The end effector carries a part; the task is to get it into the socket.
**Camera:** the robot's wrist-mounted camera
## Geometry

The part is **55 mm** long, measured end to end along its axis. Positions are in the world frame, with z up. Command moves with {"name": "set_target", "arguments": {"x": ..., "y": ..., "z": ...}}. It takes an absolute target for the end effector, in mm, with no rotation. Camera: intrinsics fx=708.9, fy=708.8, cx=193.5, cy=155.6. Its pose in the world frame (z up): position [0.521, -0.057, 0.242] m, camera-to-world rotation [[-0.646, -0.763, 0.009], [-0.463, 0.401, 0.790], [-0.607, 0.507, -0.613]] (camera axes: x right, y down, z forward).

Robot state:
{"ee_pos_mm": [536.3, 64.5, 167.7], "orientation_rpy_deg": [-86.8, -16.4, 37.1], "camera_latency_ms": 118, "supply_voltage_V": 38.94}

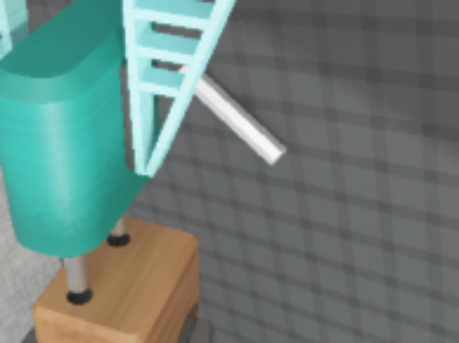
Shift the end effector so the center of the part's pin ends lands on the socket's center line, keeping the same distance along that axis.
{"name": "set_target", "arguments": {"x": 536.3, "y": 64.5, "z": 167.7}}

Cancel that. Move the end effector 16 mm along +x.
{"name": "set_target", "arguments": {"x": 552.3, "y": 64.5, "z": 167.7}}
